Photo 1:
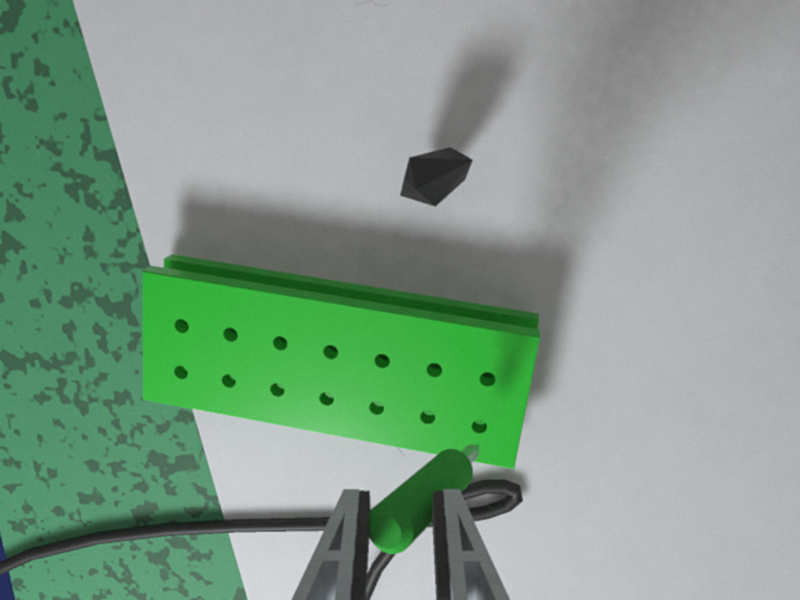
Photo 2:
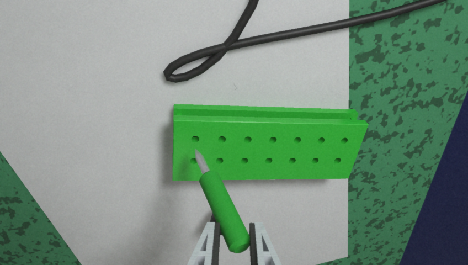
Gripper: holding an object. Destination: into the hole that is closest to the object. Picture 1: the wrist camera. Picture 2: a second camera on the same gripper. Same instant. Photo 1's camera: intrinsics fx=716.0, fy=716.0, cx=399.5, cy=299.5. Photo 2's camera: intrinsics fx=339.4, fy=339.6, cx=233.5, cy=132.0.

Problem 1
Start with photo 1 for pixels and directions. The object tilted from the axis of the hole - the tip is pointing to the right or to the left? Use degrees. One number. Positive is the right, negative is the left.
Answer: 15.4

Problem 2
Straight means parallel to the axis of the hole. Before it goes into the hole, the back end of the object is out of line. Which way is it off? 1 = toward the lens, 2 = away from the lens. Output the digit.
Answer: 1

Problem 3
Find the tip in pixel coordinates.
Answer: [478, 445]

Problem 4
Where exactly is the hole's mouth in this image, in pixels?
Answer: [479, 426]

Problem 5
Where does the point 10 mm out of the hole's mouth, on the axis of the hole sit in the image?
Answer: [477, 442]

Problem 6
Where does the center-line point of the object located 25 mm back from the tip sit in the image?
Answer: [451, 470]

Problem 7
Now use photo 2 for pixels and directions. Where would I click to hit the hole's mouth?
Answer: [195, 139]

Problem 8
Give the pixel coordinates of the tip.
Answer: [195, 149]

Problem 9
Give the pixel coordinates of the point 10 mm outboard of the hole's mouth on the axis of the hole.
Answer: [196, 148]

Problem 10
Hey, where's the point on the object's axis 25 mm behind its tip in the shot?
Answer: [210, 180]

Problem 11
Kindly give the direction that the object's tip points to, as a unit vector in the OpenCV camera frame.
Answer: [-0.39, -0.65, 0.65]

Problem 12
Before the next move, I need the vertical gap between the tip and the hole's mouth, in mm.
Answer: 11.4

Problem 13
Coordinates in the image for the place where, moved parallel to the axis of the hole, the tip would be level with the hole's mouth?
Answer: [194, 138]

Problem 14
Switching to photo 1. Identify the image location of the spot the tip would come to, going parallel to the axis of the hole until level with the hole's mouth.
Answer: [480, 427]

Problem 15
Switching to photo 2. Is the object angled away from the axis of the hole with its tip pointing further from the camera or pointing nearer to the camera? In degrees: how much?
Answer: 12.2° nearer

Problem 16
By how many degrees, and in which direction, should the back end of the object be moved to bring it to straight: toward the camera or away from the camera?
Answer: 12.2°, toward the camera
